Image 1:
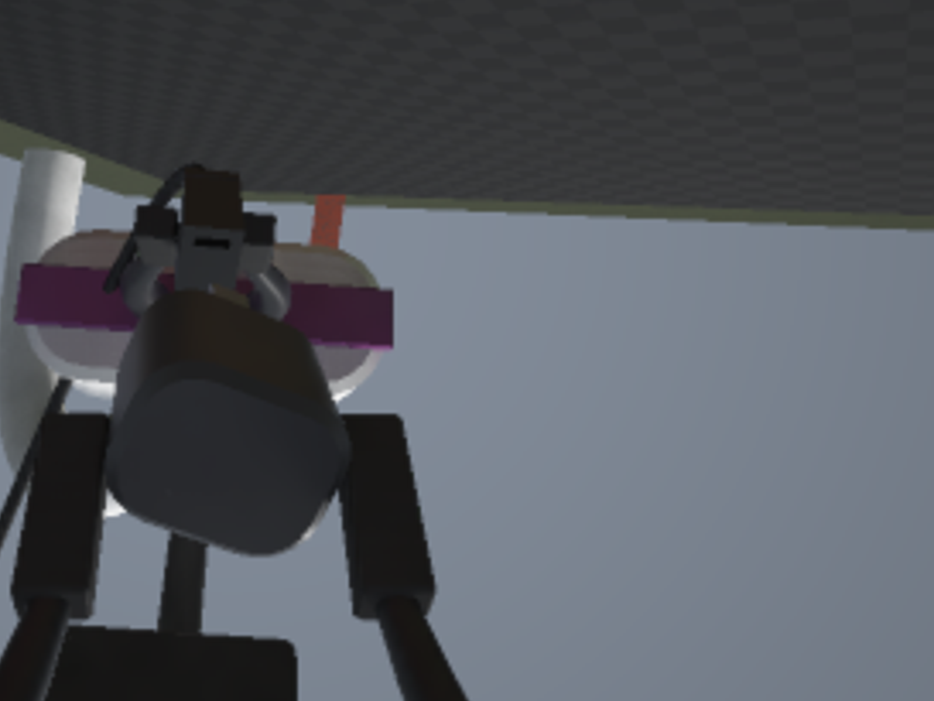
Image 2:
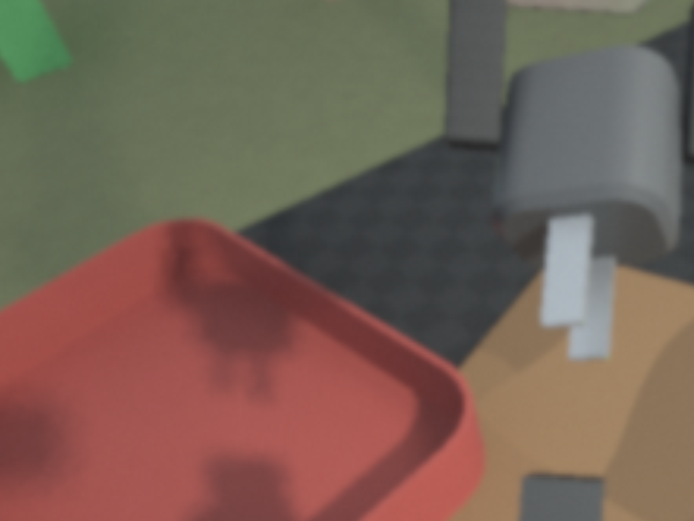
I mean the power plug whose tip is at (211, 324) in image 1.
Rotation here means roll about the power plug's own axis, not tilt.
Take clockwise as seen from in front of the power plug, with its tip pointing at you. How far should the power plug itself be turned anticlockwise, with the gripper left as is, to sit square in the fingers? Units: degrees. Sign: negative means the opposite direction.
-23
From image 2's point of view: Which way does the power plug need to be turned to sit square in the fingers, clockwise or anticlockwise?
Clockwise
